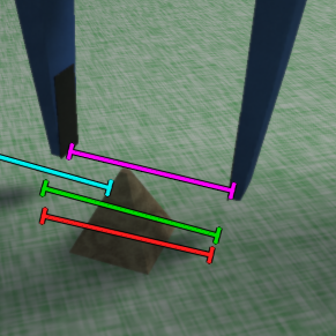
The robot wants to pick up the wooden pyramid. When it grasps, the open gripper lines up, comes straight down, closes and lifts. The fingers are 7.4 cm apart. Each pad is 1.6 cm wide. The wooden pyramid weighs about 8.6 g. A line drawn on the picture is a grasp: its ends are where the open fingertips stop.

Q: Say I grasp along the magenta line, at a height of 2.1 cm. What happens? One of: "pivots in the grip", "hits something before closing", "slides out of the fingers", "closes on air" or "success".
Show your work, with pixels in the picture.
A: Open fingertips: (70, 151) and (232, 190)
Way in: clear.
Between the pads: nothing. They close 0.7 cm to the side of it.
Answer: closes on air
